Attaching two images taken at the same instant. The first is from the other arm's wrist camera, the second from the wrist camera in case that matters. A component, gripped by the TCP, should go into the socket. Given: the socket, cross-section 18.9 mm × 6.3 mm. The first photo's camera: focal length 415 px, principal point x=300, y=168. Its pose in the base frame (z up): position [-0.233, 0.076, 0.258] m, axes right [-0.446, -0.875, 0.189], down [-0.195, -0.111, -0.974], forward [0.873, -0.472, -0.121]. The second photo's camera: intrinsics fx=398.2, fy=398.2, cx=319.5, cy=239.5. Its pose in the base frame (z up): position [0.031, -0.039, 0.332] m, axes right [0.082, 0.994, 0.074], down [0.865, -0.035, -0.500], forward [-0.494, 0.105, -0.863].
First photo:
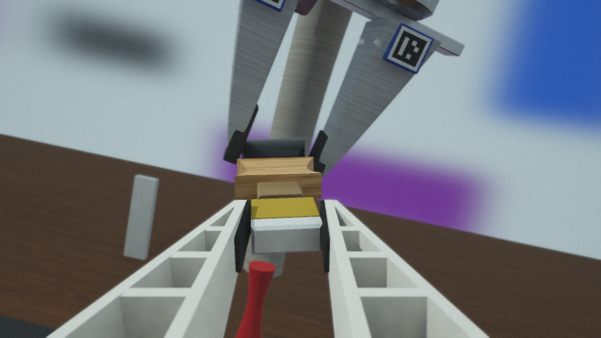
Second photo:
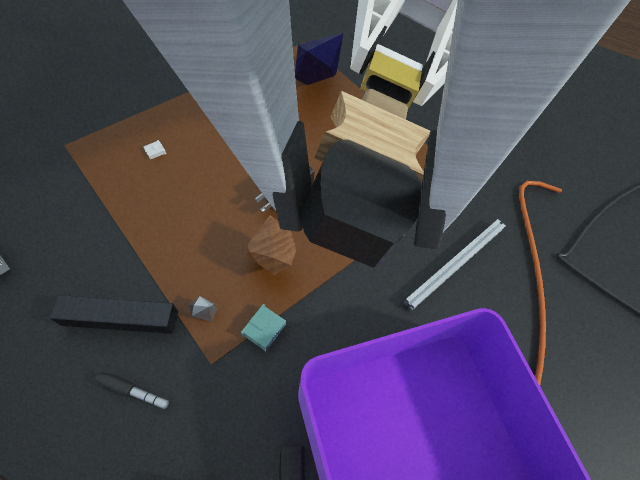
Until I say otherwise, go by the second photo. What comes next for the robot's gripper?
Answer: It's lined up and straight, so slide it straight in.
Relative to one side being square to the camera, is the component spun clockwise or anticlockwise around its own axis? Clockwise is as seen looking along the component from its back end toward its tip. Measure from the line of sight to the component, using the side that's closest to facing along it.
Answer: clockwise
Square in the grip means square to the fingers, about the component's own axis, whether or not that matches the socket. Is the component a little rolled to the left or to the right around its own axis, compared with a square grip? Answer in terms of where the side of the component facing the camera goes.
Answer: right
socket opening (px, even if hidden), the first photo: x=282, y=210
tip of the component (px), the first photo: x=281, y=201
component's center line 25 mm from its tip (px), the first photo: x=277, y=180
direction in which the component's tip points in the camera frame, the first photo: [0.10, 0.29, -0.95]
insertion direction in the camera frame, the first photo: [0.10, 0.29, -0.95]
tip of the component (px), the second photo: x=385, y=101
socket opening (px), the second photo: x=388, y=90
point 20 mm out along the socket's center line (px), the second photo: x=382, y=116
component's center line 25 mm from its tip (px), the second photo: x=376, y=138
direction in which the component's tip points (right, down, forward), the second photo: [0.24, -0.75, 0.62]
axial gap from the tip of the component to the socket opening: 9 mm
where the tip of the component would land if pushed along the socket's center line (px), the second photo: x=388, y=90
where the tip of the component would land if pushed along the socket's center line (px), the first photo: x=282, y=210
